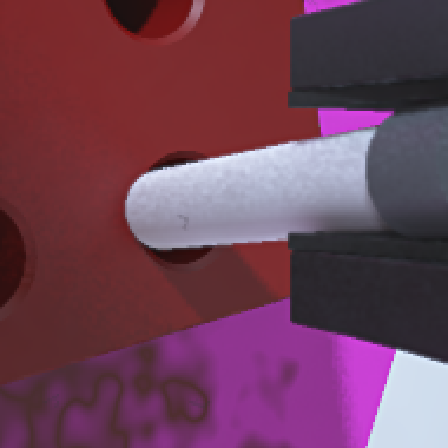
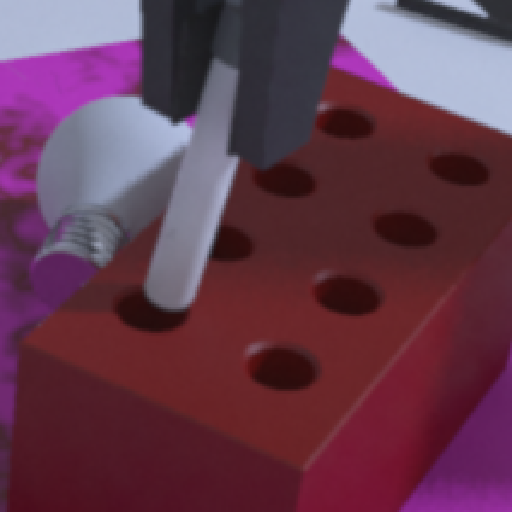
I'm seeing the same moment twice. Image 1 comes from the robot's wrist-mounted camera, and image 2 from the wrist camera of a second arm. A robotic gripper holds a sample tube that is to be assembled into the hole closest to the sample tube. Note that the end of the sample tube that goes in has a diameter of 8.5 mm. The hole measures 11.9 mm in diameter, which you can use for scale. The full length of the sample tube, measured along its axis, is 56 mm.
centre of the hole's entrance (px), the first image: (186, 211)
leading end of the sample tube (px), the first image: (158, 210)
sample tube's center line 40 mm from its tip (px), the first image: (368, 180)
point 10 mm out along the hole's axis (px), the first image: (239, 213)
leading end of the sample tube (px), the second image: (168, 295)
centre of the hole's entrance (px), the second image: (150, 308)
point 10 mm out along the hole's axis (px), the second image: (156, 260)
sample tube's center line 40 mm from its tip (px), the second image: (230, 94)
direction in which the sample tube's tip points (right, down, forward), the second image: [-0.27, 0.77, 0.58]
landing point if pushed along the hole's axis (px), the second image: (167, 298)
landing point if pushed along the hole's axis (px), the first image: (154, 209)

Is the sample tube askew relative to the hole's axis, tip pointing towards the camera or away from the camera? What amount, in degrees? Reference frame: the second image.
towards, 3°

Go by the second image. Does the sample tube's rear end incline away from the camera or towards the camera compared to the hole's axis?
away

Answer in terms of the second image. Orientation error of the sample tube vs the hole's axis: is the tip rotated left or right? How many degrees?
left, 8°

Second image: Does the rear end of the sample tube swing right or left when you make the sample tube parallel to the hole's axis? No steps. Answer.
left

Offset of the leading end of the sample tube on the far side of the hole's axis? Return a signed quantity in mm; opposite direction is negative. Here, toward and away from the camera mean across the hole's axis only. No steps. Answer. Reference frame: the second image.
3.3

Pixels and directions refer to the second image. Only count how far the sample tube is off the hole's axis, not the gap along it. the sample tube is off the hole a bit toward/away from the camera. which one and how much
away, 3.3 mm

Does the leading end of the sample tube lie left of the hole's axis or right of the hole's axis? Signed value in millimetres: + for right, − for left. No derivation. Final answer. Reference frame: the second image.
2.6

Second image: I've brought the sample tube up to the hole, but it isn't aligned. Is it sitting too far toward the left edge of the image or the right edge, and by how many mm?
The right edge, 2.6 mm

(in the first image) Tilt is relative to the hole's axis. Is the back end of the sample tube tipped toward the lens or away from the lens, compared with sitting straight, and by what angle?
Toward the lens, 8°

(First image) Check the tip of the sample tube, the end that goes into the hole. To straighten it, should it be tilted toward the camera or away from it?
Toward the camera
